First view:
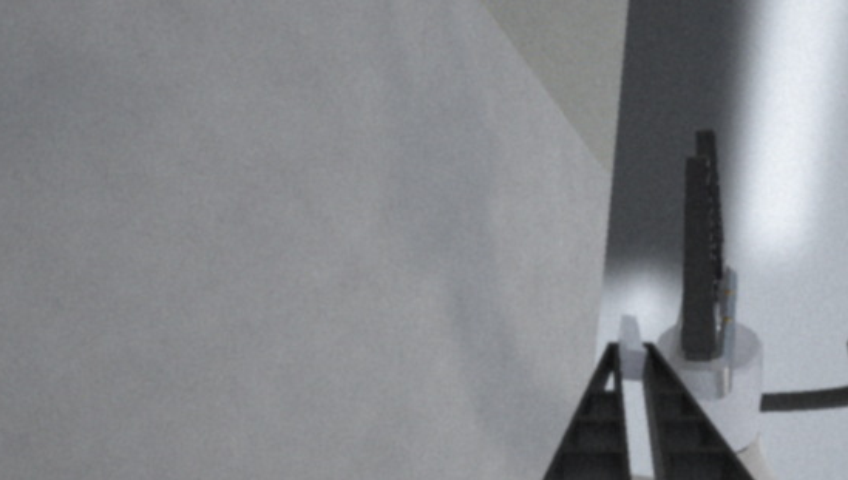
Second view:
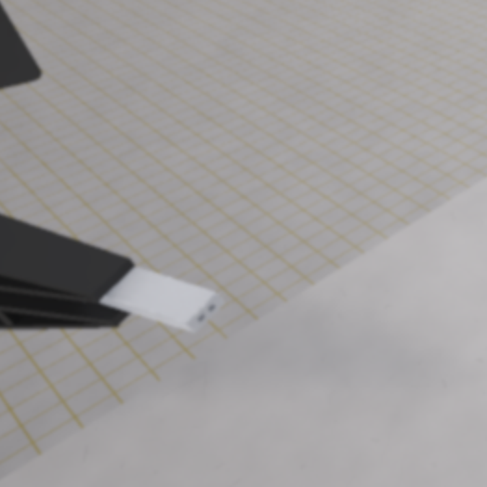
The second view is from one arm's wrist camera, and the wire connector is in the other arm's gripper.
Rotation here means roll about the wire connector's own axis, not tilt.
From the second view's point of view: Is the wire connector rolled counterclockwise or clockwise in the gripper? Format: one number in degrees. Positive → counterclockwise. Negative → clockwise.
7
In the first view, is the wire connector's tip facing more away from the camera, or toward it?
Away
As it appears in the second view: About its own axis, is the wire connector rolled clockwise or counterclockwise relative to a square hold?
Counterclockwise
